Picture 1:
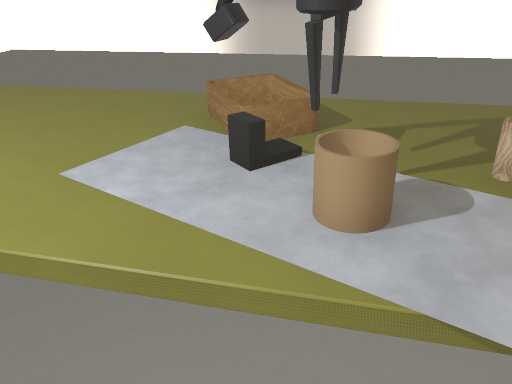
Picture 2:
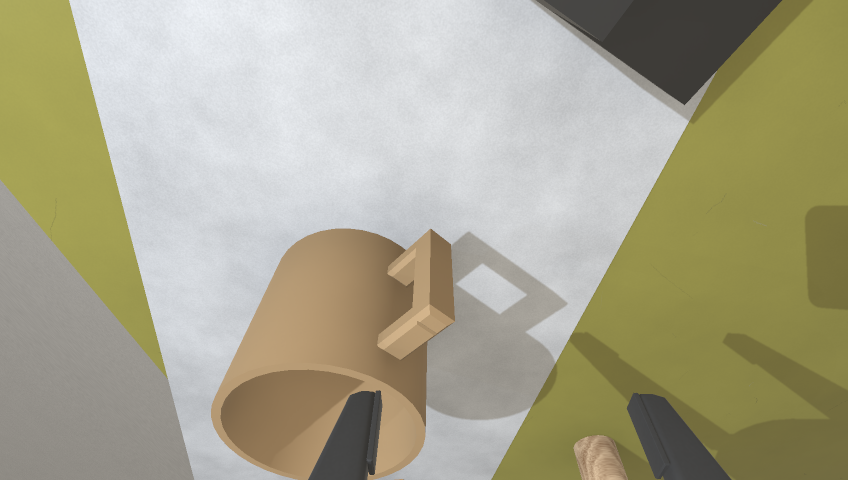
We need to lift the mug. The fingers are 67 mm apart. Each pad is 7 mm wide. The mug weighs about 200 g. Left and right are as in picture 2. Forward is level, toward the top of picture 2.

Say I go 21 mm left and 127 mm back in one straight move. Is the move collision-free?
Yes.
